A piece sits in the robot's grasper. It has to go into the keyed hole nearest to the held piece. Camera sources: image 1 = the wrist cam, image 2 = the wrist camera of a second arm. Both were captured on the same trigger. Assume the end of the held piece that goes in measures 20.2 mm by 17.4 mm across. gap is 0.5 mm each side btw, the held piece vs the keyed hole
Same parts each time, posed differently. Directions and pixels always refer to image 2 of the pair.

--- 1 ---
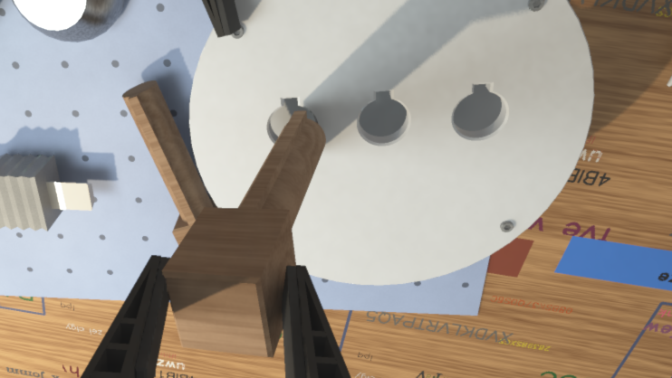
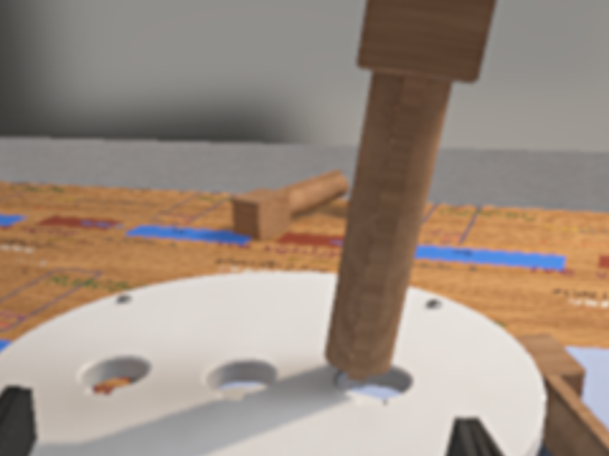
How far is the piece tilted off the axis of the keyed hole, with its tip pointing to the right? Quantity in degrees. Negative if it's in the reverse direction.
-9.7
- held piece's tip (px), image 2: [357, 358]
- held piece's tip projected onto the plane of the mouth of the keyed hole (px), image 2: [357, 373]

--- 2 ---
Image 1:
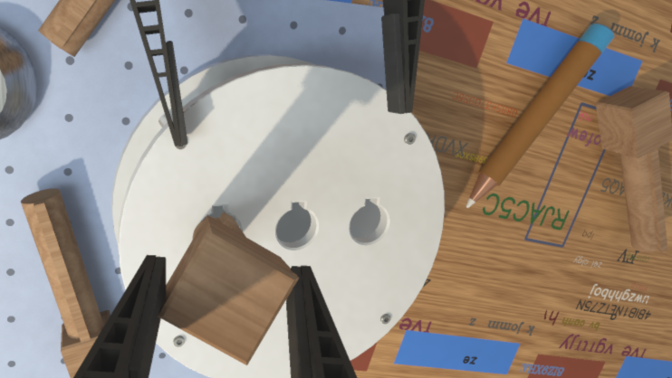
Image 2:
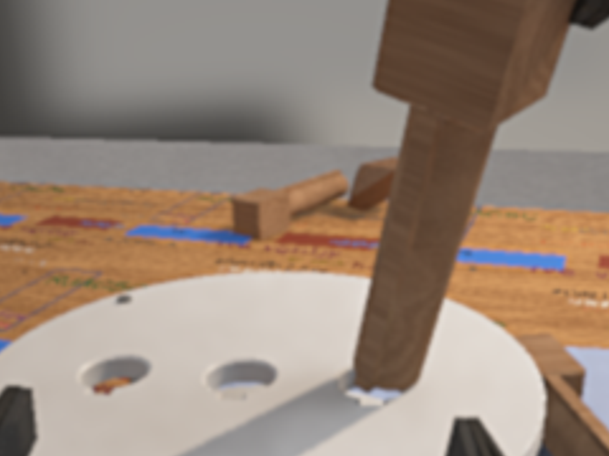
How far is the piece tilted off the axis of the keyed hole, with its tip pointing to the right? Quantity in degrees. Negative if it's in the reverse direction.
-10.2
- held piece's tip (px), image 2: [386, 367]
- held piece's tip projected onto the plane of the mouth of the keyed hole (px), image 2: [386, 379]

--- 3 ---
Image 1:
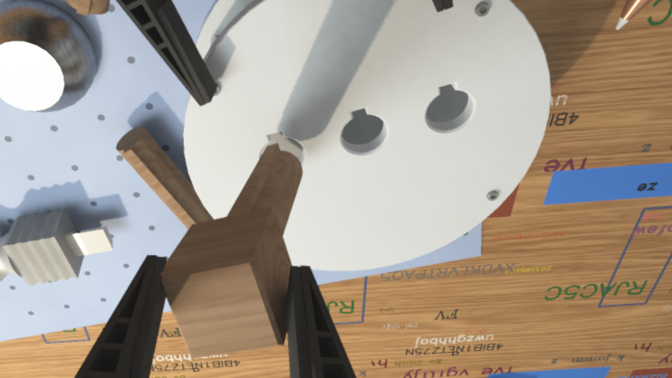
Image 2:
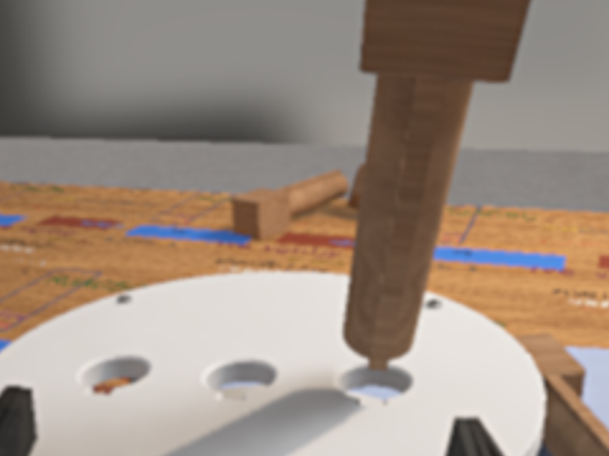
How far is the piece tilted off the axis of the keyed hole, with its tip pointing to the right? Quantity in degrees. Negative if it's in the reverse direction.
-6.8
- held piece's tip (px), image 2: [377, 335]
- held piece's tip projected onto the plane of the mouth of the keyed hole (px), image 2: [377, 386]

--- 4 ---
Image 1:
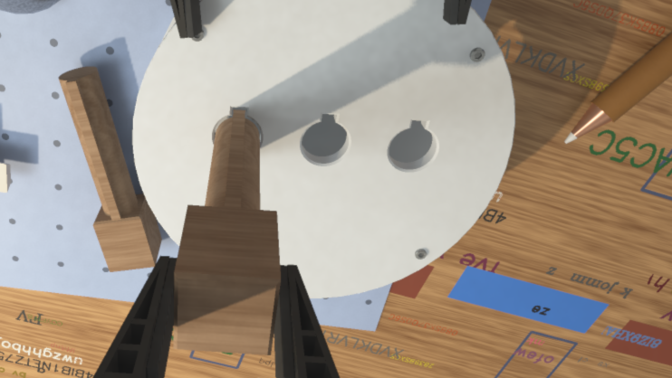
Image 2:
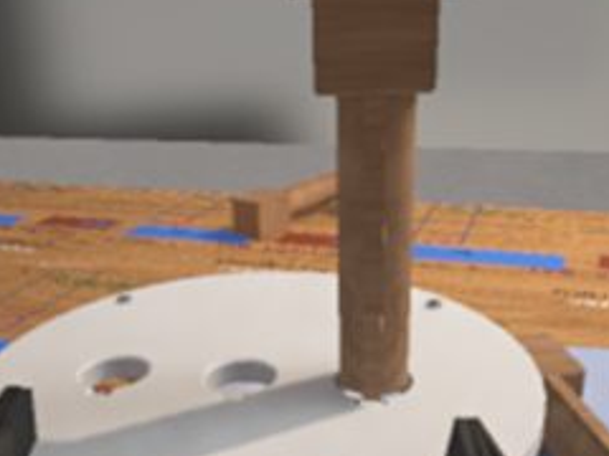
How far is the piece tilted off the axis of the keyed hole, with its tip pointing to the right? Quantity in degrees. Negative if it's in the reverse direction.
0.0
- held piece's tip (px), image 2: [373, 379]
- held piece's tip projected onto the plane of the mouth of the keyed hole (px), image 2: [373, 379]
